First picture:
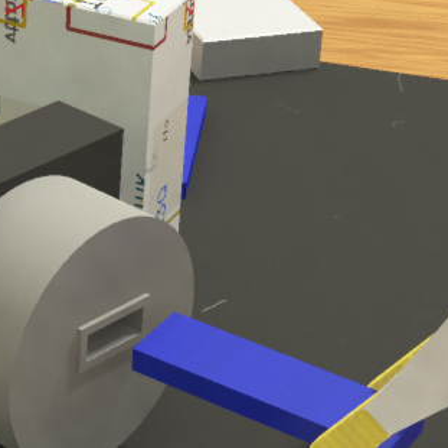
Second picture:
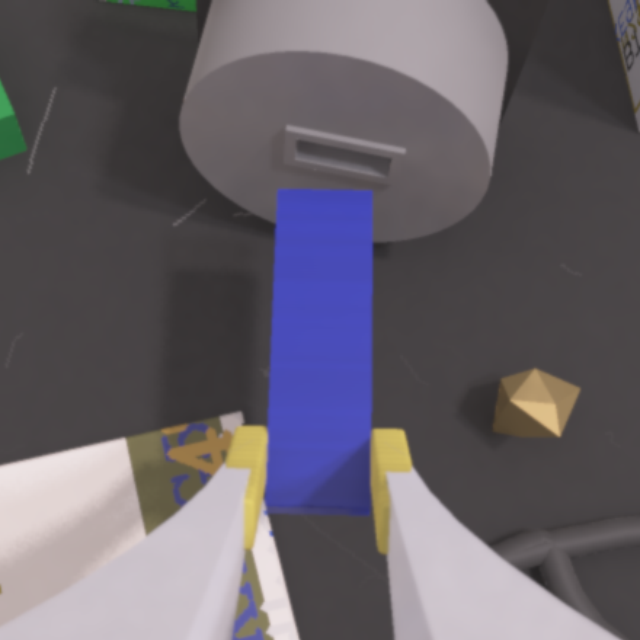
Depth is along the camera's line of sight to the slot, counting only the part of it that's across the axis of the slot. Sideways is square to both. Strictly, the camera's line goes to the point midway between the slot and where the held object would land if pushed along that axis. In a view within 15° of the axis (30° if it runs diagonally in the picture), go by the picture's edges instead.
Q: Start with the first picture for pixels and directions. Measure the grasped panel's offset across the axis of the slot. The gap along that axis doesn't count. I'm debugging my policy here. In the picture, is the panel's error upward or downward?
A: Upward
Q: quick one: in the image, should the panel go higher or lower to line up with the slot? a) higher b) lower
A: b
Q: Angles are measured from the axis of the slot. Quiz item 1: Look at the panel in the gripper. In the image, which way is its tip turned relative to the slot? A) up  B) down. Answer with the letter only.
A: B
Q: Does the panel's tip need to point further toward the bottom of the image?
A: No
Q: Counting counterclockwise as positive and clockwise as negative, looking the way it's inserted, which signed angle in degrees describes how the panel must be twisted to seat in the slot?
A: -4°
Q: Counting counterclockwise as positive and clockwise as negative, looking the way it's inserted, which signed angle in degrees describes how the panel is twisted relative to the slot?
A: 4°
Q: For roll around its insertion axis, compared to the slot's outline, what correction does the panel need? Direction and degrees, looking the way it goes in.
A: Clockwise 4°
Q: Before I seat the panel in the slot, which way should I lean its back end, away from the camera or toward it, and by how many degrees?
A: Toward the camera, by 8 degrees.
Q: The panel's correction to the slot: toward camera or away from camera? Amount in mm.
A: Away from camera, 3.7 mm.
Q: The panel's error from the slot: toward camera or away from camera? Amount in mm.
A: Toward camera, 3.7 mm.
